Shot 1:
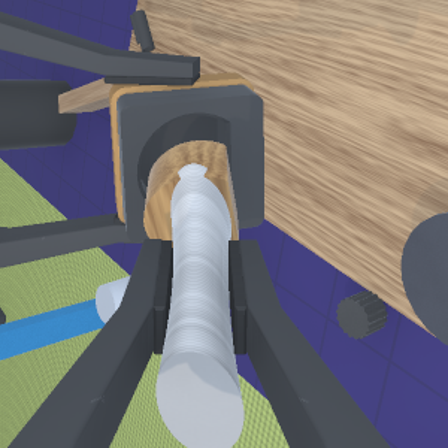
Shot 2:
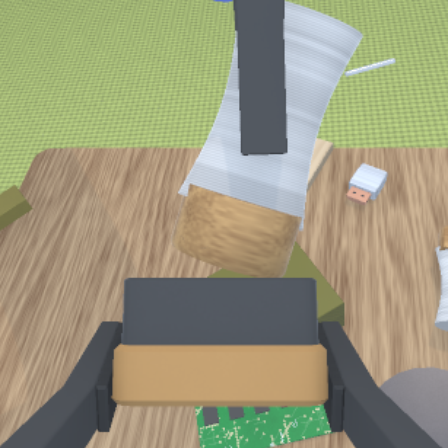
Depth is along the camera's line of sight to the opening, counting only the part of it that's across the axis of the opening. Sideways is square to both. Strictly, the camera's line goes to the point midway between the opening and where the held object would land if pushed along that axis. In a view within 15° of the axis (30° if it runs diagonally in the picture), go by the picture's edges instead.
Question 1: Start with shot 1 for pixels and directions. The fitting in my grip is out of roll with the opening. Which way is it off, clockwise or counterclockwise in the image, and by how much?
Counterclockwise, by 9°.

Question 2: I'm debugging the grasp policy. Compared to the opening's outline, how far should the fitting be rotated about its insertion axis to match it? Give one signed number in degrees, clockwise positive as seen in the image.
9°

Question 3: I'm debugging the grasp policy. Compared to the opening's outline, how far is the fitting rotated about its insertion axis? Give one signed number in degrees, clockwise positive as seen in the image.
-9°

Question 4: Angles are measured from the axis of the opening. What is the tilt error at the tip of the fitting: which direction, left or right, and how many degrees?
Right, 19°

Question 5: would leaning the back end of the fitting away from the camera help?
no

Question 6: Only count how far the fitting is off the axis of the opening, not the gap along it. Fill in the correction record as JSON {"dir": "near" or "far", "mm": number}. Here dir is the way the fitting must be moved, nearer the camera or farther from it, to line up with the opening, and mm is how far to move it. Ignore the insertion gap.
{"dir": "near", "mm": 1}

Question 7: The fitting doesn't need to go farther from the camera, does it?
No, it doesn't.
